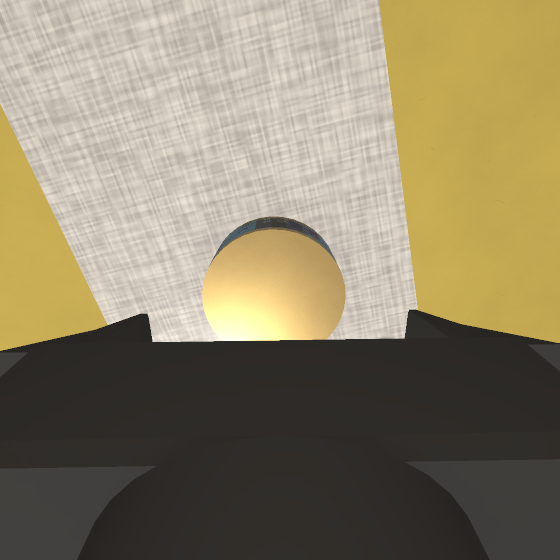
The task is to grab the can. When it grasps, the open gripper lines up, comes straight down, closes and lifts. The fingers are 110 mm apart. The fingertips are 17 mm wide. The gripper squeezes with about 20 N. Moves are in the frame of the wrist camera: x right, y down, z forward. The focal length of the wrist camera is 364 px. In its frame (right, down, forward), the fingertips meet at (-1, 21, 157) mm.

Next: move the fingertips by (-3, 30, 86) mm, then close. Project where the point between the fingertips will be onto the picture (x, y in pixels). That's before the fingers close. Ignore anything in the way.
(274, 355)

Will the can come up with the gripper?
No.
